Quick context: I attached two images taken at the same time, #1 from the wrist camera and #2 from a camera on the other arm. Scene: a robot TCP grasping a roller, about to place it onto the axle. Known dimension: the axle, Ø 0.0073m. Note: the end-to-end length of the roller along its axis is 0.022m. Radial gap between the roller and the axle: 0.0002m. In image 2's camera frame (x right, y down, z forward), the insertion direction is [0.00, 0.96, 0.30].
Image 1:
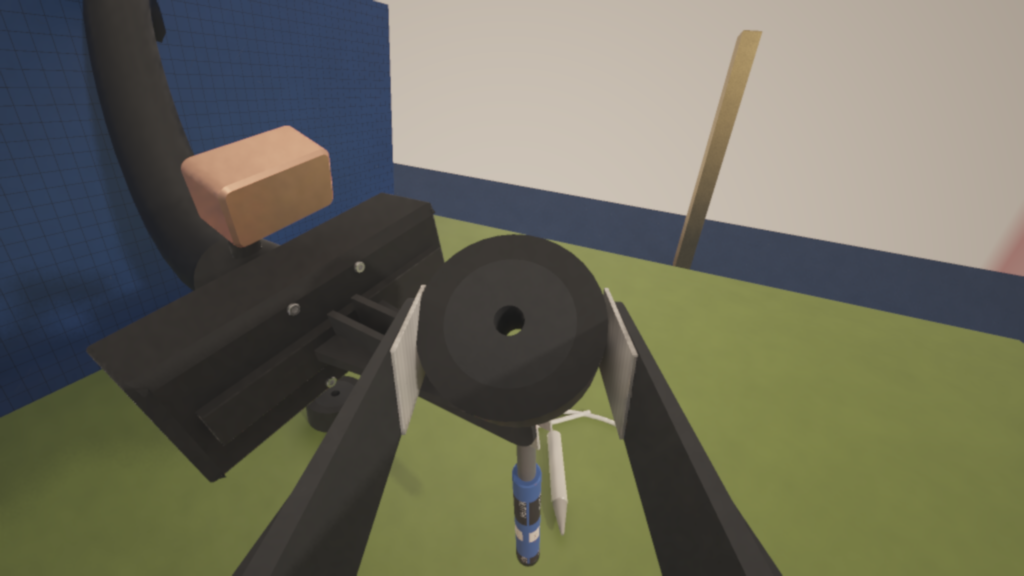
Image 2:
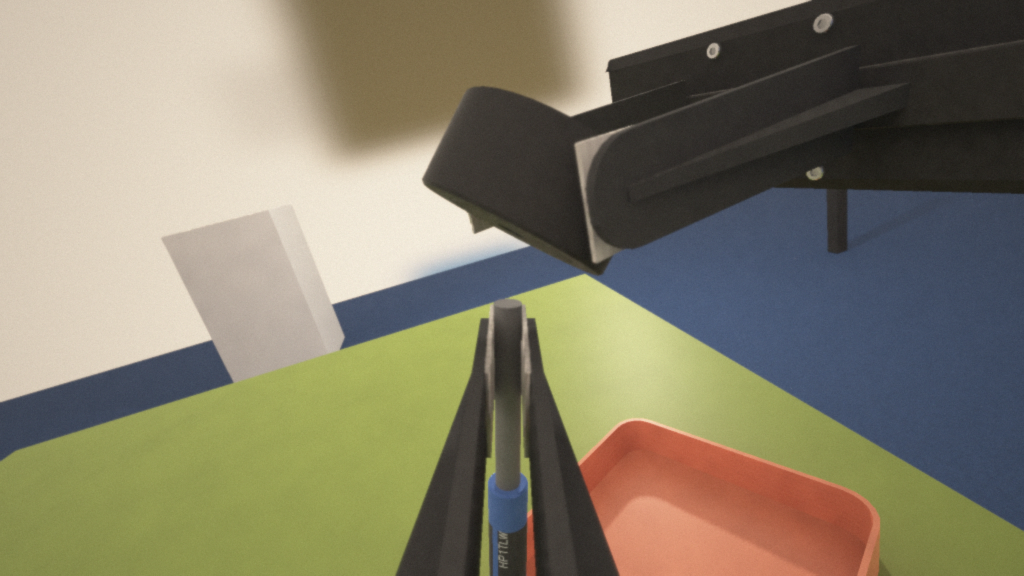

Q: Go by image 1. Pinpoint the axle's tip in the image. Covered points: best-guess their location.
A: (525, 383)
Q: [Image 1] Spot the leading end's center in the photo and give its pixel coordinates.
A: (518, 342)
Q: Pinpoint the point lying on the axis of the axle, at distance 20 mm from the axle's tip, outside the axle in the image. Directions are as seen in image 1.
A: (524, 339)
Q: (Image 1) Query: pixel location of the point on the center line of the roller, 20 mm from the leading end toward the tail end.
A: (510, 322)
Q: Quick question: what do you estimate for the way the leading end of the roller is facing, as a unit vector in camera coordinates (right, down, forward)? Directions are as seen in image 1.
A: [0.12, 0.37, 0.92]
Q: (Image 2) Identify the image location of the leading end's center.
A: (511, 231)
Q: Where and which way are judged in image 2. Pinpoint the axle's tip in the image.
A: (507, 303)
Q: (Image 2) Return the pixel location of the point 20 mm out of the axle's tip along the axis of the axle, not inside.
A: (507, 225)
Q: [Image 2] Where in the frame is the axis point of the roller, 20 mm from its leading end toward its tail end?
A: (550, 155)
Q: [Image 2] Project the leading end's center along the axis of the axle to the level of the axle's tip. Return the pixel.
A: (511, 305)
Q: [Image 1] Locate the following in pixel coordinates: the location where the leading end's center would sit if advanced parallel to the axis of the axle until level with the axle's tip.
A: (519, 383)
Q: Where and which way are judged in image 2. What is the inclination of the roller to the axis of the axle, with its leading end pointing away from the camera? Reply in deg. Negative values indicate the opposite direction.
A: -13
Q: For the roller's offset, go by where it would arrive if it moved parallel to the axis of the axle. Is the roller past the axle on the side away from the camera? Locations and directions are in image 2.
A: No
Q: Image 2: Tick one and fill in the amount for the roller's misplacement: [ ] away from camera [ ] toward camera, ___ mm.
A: Toward camera, 2 mm
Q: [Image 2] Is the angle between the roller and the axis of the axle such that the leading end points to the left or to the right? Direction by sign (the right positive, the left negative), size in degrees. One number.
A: -27
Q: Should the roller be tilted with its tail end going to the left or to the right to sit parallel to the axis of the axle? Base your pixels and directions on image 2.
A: left
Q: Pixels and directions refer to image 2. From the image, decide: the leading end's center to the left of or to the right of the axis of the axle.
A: right
